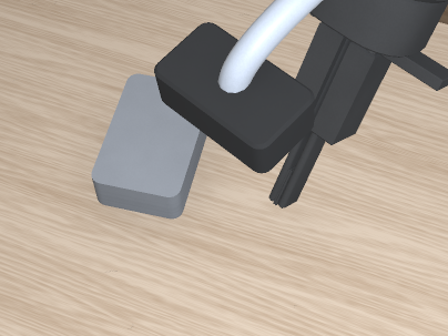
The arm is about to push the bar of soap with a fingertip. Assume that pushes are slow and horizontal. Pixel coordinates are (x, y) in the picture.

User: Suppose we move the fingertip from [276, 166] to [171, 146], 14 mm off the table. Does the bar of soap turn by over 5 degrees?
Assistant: No
